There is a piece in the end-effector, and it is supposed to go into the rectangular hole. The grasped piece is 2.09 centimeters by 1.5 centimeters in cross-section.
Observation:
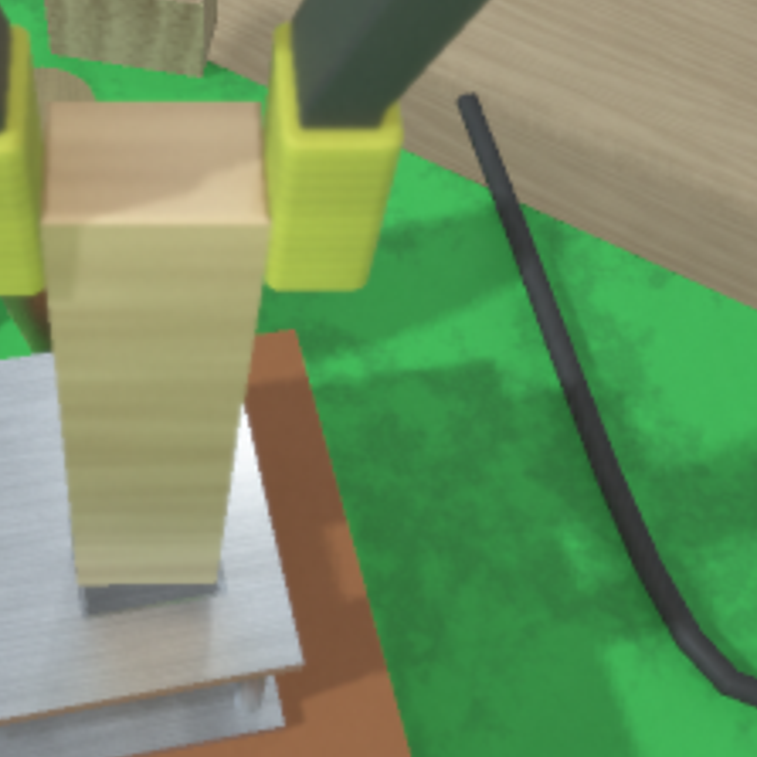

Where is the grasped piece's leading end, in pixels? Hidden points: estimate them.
[146, 538]
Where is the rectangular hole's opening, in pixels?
[146, 555]
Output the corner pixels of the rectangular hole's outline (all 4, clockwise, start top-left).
[74, 522], [203, 500], [221, 589], [87, 613]
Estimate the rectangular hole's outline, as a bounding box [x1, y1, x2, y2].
[74, 500, 221, 613]
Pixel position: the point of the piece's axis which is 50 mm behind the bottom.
[150, 375]
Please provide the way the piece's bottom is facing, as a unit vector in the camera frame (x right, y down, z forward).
[-0.04, 0.57, 0.82]
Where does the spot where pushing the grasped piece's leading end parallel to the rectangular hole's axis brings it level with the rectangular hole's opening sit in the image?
[147, 555]
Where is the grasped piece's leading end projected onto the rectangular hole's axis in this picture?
[146, 538]
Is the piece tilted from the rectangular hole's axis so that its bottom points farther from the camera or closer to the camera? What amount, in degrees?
closer, 1°
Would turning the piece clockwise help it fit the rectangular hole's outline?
No.
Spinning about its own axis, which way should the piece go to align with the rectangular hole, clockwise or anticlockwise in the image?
It should go anticlockwise.
